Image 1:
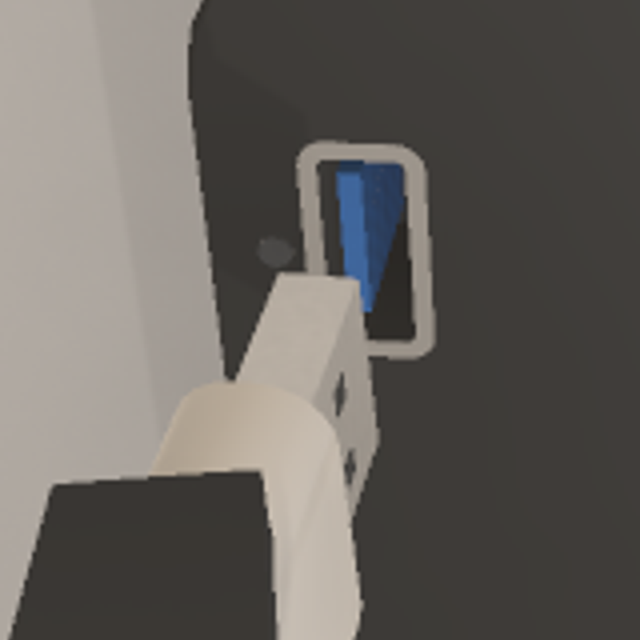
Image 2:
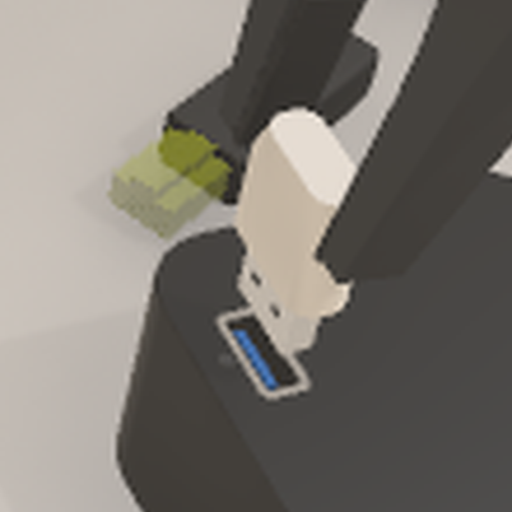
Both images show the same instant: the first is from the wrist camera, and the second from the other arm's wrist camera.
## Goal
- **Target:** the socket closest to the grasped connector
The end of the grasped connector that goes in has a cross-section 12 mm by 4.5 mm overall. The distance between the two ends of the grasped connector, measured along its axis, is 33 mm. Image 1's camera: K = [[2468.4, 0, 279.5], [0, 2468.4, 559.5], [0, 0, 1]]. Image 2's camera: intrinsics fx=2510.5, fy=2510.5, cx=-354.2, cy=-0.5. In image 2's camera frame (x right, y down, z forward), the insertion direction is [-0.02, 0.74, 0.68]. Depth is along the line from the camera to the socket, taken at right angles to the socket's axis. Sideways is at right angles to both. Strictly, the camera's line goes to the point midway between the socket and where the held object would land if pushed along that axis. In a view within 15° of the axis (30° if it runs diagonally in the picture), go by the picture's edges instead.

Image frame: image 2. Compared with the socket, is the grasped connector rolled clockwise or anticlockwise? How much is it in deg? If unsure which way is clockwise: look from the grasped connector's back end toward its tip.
anticlockwise, 1°

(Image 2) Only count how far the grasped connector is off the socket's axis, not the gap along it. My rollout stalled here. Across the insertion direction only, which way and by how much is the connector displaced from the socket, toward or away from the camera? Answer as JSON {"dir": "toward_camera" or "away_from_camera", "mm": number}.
{"dir": "toward_camera", "mm": 1.1}

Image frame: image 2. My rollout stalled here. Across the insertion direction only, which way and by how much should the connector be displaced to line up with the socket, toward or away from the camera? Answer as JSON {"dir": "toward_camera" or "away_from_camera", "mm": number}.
{"dir": "away_from_camera", "mm": 1.1}

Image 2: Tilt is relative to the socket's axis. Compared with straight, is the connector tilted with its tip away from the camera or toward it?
It's tilted with its tip away from the camera.

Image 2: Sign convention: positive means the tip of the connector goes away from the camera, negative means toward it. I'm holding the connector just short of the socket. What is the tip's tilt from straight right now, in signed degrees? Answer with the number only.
5
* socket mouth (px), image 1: (367, 253)
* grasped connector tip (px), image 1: (330, 357)
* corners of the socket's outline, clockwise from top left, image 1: (315, 158), (405, 162), (416, 343), (332, 338)
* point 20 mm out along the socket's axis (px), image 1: (297, 482)
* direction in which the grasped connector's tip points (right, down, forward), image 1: [0.26, -0.71, 0.65]
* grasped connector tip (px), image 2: (274, 316)
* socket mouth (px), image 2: (262, 352)
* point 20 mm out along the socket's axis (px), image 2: (291, 251)
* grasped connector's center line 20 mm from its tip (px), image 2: (299, 221)
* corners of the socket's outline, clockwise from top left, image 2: (223, 321), (257, 313), (302, 383), (268, 392)
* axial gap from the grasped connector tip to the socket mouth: 8.5 mm
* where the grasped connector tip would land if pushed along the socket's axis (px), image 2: (262, 358)
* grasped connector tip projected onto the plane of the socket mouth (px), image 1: (358, 265)
